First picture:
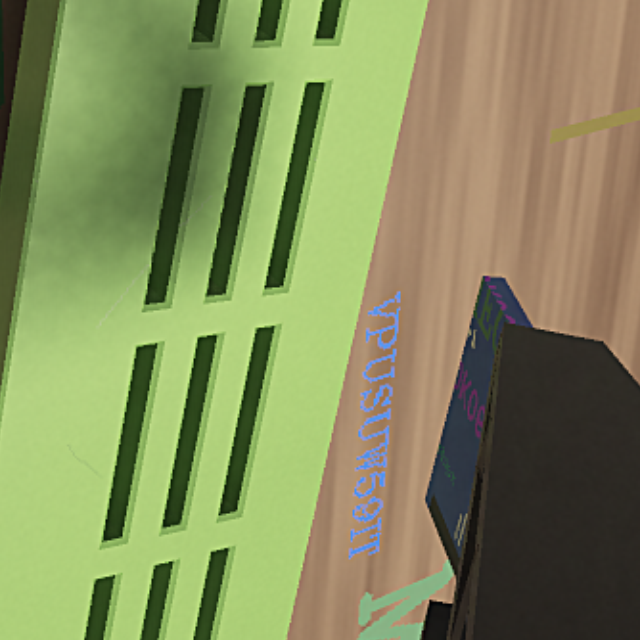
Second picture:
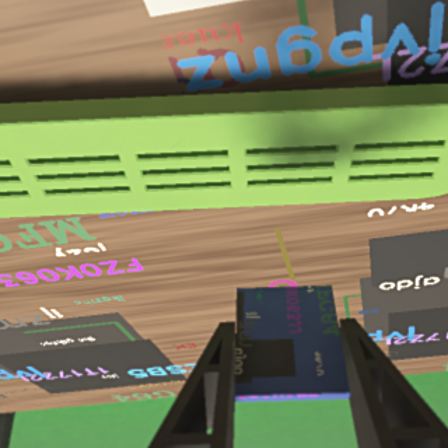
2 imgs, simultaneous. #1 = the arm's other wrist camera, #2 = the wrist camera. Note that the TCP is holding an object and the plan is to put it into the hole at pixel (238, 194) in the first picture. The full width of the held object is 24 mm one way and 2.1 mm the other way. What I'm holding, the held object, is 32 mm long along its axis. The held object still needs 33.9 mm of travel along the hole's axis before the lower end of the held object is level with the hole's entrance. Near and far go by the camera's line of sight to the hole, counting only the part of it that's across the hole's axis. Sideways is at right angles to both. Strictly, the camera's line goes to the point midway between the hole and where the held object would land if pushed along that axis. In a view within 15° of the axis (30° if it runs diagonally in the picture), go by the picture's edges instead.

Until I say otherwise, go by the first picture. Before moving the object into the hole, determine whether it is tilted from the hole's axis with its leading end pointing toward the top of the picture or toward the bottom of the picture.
up
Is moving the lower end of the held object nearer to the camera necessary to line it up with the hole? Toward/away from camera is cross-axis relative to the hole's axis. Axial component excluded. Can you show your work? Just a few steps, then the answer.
The first picture: leading end at (463, 390), hole at (238, 194)
The second picture: leading end at (284, 289), hole at (291, 167)
Let g be the gap along the axis, d the offset away from the first picture's camera, and s the offset downward in the first picture
s ≈ 0.0 mm
In the first picture it looks 27.5 mm out along the axis: 0.66 g + 0.75 d = 27.5
In the second picture it looks -4.6 mm across the axis (right is positive): -0.68 d - 0.73 s = -4.6
Solving: g = 34.0 mm, d = 6.8 mm
Answer: yes
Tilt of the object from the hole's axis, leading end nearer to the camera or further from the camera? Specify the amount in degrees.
17° further
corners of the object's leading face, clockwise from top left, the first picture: (482, 274), (503, 276), (445, 499), (424, 498)
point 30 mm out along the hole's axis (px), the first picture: (401, 336)
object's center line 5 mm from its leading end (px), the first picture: (477, 420)
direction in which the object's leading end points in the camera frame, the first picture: [-0.24, -0.36, 0.90]
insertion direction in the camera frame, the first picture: [-0.57, -0.36, 0.73]
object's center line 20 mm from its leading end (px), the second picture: (288, 351)
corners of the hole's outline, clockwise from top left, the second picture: (247, 166), (335, 162), (334, 167), (247, 171)
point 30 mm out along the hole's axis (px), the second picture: (300, 264)
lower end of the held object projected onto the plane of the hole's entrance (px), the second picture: (275, 178)
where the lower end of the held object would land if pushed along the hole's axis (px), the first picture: (274, 226)
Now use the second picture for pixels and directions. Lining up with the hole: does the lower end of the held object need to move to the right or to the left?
right
